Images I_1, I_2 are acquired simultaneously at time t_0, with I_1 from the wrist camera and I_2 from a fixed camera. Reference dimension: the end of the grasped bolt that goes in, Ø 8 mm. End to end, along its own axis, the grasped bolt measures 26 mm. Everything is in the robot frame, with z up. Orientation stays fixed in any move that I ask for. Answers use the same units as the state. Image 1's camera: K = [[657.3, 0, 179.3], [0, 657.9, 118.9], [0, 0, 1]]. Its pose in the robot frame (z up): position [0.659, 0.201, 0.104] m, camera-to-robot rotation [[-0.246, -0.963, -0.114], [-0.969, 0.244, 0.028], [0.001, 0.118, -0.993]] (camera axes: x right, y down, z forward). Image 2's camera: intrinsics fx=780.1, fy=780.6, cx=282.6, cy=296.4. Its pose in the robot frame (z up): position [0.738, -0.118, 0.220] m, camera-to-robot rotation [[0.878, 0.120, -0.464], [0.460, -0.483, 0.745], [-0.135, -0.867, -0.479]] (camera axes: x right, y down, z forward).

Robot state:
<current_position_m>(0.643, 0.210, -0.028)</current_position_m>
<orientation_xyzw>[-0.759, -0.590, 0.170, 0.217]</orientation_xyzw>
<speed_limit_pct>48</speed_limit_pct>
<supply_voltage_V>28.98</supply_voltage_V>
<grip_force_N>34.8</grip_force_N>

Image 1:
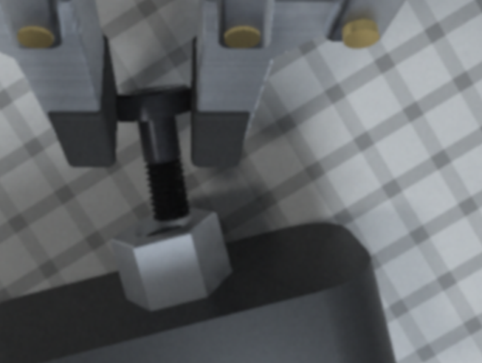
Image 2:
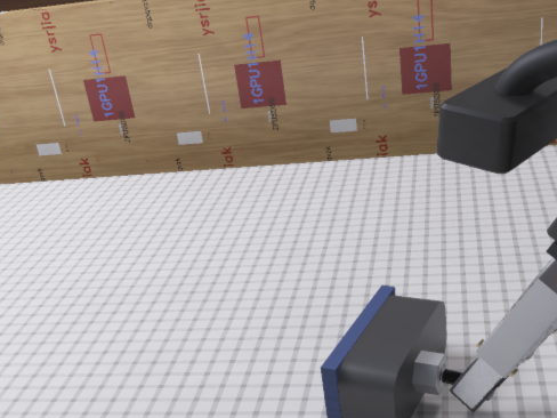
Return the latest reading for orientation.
[-0.759, -0.590, 0.170, 0.217]
